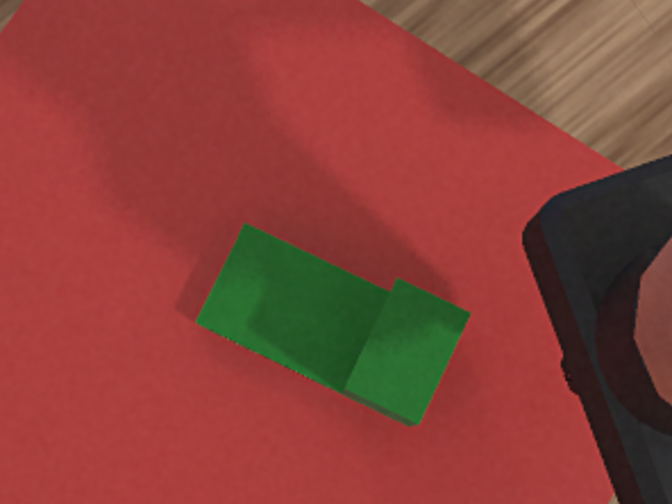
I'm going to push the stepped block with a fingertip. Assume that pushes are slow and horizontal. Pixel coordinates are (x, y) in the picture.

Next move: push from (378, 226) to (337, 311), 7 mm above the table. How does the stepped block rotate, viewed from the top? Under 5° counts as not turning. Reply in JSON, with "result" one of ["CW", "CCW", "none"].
{"result": "CCW"}
